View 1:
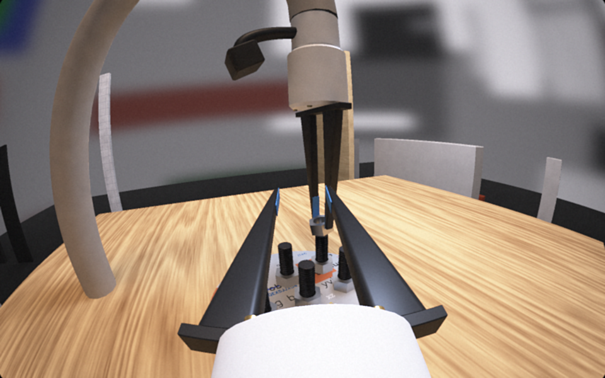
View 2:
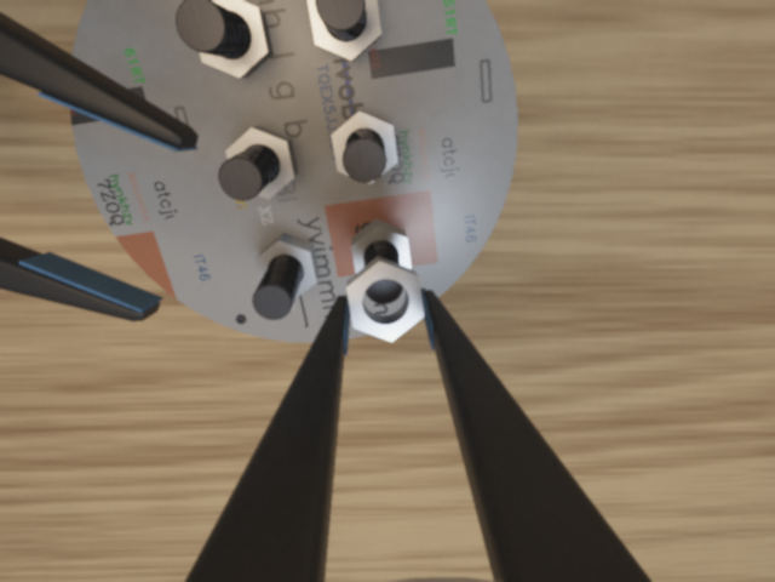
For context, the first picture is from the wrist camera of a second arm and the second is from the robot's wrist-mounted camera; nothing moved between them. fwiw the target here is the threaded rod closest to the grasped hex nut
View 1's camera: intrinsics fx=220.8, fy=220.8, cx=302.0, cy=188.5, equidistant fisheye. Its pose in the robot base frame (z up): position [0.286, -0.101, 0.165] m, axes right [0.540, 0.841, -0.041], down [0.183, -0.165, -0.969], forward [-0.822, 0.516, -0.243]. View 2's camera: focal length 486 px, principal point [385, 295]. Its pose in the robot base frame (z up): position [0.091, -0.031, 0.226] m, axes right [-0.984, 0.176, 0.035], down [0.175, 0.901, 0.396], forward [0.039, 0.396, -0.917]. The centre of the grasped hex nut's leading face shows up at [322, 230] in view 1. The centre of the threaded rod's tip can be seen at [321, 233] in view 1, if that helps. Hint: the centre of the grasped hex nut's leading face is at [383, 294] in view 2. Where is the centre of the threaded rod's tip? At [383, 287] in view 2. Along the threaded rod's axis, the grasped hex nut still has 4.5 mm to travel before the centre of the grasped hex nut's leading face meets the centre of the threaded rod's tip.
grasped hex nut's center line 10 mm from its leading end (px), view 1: [320, 222]
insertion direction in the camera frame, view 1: [0.04, 0.97, 0.24]
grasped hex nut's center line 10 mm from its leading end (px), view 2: [385, 299]
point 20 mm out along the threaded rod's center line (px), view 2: [385, 308]
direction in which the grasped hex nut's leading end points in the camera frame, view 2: [-0.06, -0.21, 0.98]
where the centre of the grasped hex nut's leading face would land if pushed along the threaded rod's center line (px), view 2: [383, 289]
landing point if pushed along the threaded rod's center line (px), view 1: [322, 233]
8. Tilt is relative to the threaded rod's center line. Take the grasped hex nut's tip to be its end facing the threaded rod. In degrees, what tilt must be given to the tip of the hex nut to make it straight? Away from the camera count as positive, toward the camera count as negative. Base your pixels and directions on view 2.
-11°
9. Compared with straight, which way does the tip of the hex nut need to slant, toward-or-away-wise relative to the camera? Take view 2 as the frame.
Toward the camera
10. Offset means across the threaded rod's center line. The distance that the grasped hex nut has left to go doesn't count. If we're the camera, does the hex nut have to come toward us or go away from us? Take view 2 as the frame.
toward us
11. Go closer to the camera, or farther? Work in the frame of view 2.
Closer.
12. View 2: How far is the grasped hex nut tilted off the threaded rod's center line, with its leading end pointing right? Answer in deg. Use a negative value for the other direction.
-2
